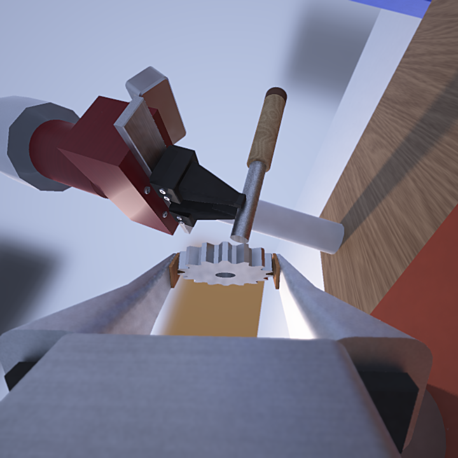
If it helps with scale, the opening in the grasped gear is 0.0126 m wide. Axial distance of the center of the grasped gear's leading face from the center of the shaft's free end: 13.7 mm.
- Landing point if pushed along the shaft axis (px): (231, 239)
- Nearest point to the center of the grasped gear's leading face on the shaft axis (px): (234, 259)

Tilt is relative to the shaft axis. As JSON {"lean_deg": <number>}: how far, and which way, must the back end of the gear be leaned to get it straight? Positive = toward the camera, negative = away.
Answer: {"lean_deg": -3}

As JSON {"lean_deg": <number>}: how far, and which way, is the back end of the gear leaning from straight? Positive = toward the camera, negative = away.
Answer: {"lean_deg": 3}
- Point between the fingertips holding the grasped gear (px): (226, 262)
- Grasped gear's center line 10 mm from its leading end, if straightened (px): (221, 274)

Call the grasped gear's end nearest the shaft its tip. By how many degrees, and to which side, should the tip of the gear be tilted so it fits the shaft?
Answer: 13° to the right

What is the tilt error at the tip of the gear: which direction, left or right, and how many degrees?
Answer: Left, 13°

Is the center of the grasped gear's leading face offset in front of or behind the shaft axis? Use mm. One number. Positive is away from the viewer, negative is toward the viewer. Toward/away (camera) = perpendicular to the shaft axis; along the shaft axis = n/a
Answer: 3

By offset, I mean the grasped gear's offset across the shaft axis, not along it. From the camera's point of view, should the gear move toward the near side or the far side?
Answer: Toward the near side.
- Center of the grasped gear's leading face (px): (225, 258)
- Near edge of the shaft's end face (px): (240, 236)
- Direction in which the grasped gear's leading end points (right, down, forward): [0.02, -0.91, 0.42]
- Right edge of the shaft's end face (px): (248, 241)
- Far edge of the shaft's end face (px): (238, 242)
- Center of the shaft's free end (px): (239, 239)
